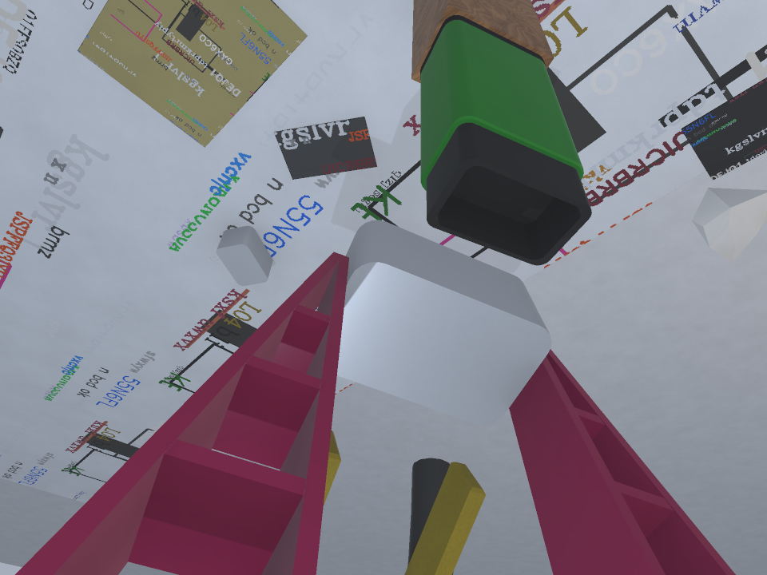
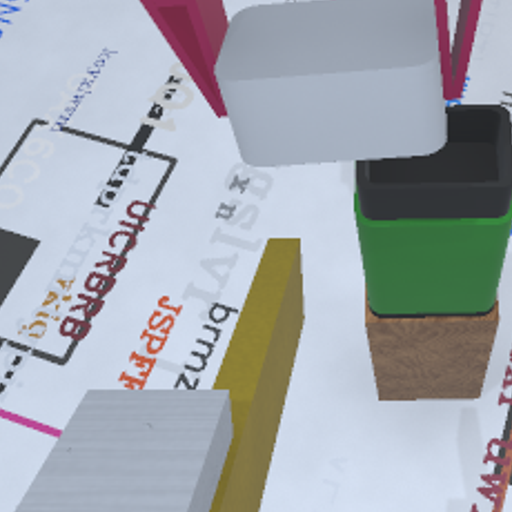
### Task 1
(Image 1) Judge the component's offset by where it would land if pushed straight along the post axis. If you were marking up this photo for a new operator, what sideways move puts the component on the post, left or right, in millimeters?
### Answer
Right, 23 mm

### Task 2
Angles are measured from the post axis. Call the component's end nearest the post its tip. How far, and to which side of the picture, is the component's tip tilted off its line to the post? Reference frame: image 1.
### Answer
6° to the left

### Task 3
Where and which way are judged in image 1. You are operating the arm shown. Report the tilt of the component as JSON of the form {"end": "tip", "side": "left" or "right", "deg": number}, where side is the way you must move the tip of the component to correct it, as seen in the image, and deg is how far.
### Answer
{"end": "tip", "side": "right", "deg": 6}

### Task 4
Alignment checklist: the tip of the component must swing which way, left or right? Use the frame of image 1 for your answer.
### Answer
right

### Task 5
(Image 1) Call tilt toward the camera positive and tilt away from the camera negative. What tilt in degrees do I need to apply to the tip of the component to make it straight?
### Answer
+18°

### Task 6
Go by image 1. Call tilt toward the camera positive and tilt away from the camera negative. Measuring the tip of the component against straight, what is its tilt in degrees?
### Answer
-18°

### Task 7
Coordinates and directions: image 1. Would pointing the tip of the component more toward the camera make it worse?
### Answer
No
